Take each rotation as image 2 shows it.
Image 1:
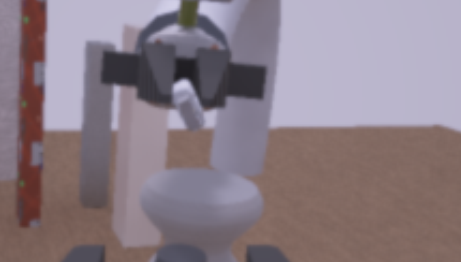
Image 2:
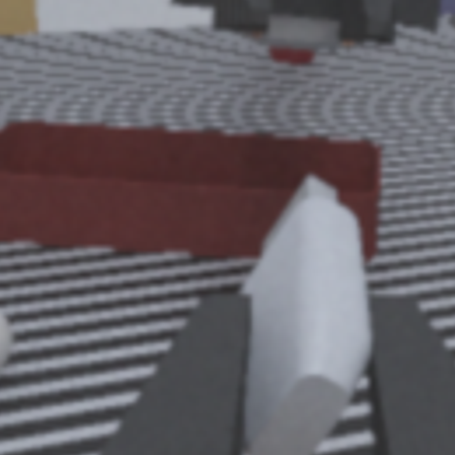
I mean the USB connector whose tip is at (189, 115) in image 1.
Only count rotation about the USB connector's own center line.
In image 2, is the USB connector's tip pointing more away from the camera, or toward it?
Away

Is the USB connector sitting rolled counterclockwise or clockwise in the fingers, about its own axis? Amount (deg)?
Clockwise, 32°

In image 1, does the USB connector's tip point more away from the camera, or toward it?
Toward
